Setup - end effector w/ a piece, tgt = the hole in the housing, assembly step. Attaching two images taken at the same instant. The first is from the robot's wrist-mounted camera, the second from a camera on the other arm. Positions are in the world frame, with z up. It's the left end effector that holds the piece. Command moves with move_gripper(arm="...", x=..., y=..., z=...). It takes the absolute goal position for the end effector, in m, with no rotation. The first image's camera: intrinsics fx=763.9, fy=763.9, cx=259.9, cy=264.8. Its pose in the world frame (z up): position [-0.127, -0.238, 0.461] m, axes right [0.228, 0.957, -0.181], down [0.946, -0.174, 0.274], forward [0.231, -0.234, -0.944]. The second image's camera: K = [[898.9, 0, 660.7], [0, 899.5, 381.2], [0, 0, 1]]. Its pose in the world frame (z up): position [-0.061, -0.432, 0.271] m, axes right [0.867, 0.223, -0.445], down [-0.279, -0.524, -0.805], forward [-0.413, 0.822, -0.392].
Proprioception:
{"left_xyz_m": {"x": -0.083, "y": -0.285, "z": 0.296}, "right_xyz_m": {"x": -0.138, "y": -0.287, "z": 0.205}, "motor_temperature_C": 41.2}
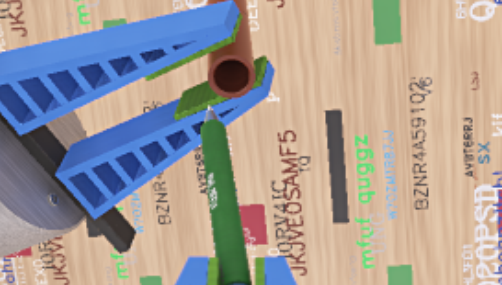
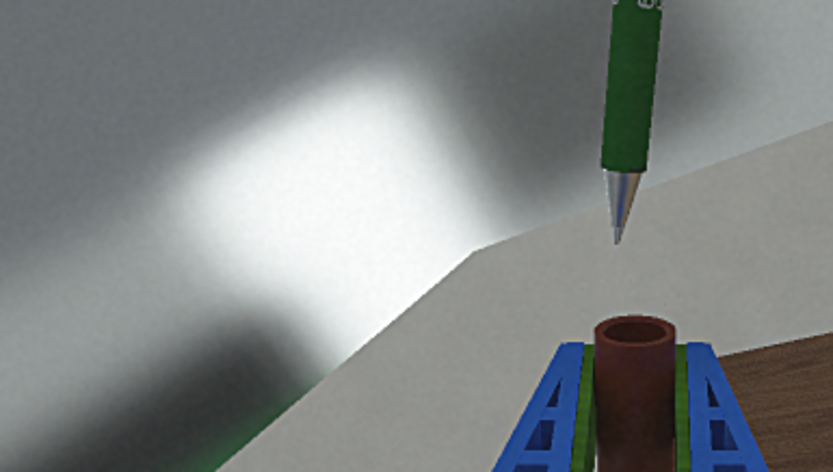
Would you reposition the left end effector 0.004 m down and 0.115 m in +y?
move_gripper(arm="left", x=-0.083, y=-0.170, z=0.292)
